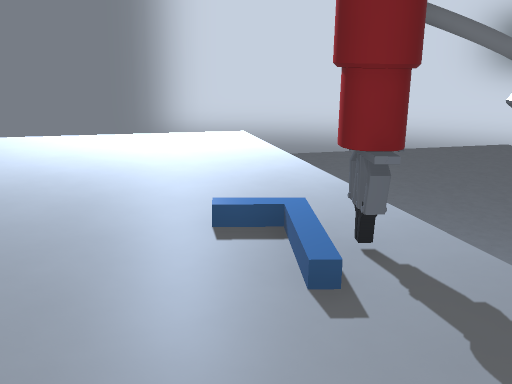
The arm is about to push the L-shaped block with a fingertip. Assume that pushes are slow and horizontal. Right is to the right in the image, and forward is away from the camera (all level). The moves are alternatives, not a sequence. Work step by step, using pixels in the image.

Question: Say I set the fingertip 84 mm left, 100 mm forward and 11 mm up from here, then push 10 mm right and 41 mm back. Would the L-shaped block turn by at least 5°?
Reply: Center of mass: [287, 227]
Path: [260, 194] to [271, 206]
Looking along the push, its line passes 1 mm right of the center of mass.
That leaves almost no lever to turn it.
Answer: No.

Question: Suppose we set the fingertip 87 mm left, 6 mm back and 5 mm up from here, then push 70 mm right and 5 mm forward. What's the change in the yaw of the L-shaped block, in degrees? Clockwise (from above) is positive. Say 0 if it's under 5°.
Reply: Center of mass: [287, 227]
Path: [257, 235] to [344, 234]
Looking along the push, its line passes 20 mm right of the center of mass.
Pushing on the right turns it counterclockwise.
Answer: -23

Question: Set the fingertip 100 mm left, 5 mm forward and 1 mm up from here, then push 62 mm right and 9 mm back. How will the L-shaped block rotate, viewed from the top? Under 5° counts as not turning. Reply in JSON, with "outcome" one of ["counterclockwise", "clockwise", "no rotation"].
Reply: Center of mass: [287, 227]
Path: [241, 234] to [317, 239]
Looking along the push, its line passes 16 mm right of the center of mass.
Pushing on the right turns it counterclockwise.
Answer: {"outcome": "counterclockwise"}
